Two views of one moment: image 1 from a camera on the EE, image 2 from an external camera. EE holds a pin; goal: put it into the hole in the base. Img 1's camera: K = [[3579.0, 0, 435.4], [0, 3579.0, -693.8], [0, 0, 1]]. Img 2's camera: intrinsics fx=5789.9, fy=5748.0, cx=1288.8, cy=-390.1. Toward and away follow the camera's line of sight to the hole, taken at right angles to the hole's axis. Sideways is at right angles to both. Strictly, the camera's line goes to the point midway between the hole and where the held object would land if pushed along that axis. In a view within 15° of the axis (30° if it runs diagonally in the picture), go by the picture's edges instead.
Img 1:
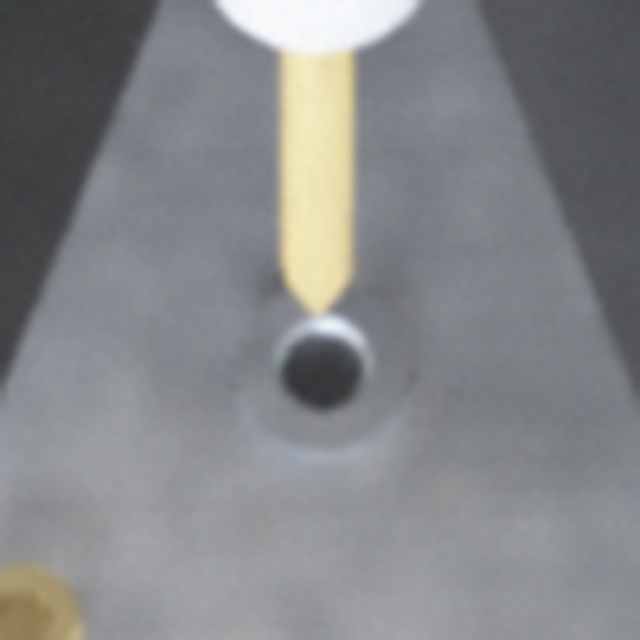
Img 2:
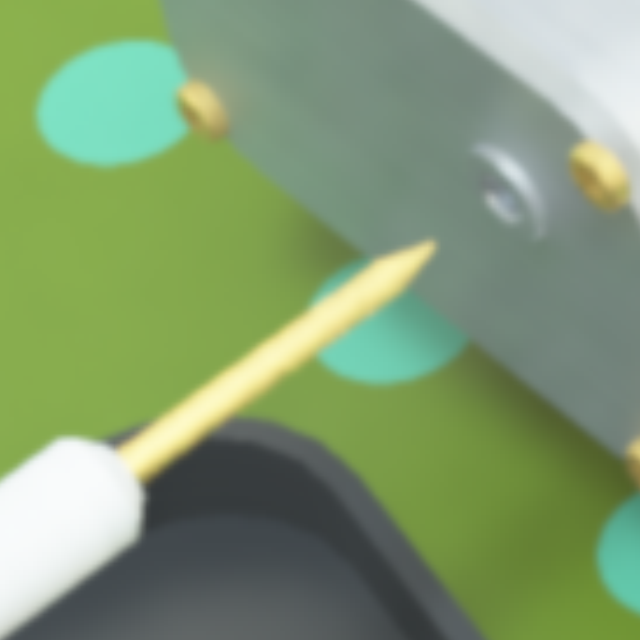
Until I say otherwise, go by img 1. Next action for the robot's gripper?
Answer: It's lined up and straight, so guide it straight in.
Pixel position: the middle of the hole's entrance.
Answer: [322, 365]
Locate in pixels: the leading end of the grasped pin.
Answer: [317, 311]
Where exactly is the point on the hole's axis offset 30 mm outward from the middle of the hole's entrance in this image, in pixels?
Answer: [324, 49]
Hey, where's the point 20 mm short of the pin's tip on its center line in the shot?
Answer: [318, 98]
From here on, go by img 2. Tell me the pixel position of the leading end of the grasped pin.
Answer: [433, 244]
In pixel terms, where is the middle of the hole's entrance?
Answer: [500, 197]
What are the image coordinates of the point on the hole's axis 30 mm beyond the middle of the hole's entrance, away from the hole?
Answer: [191, 423]
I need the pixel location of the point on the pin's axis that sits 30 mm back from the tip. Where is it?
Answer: [120, 473]
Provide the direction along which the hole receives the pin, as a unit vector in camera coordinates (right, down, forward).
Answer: [0.69, -0.51, 0.51]
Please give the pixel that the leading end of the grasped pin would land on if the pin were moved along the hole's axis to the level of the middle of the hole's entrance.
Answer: [501, 195]
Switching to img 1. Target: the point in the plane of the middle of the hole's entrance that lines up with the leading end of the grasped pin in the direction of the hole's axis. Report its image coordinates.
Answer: [317, 374]
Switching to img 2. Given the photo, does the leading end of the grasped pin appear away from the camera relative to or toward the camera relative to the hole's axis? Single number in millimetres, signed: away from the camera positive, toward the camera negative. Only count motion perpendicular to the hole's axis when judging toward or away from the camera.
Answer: -0.5
